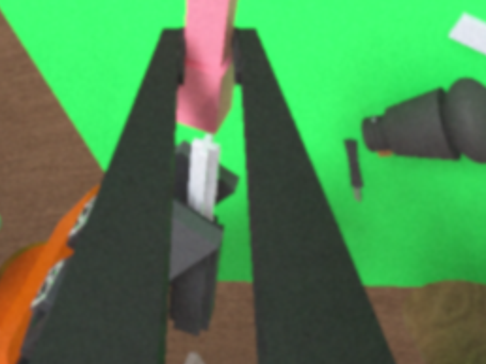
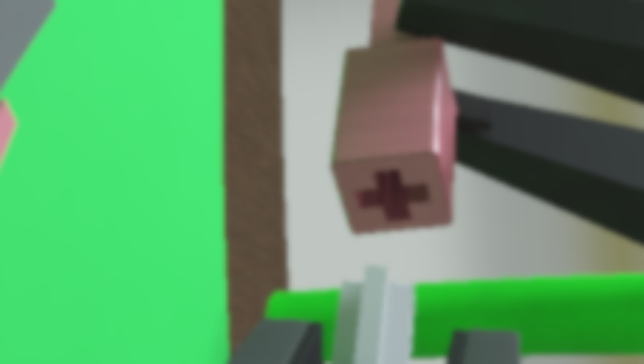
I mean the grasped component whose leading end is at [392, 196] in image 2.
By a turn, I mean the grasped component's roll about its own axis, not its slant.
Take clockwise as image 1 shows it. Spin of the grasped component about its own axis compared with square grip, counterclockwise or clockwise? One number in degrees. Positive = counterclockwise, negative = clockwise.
-24
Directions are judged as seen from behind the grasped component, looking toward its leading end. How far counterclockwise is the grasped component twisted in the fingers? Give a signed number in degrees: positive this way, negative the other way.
-24
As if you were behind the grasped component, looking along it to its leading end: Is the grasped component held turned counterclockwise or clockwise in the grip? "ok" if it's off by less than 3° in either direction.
clockwise
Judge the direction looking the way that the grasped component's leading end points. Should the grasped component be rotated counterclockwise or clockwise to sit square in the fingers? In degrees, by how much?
24° counterclockwise
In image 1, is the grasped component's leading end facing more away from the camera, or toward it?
away
